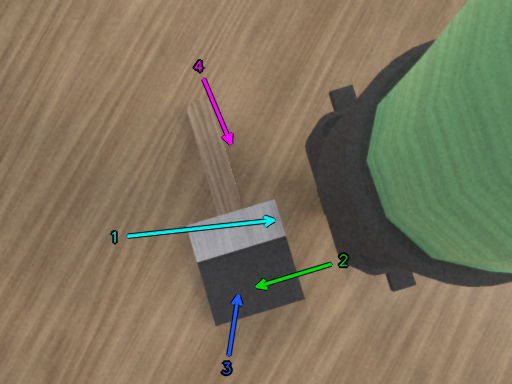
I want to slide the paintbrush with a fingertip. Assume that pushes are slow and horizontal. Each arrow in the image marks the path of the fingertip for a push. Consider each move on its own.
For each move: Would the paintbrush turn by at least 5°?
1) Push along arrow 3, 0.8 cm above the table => No
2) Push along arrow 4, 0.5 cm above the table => No
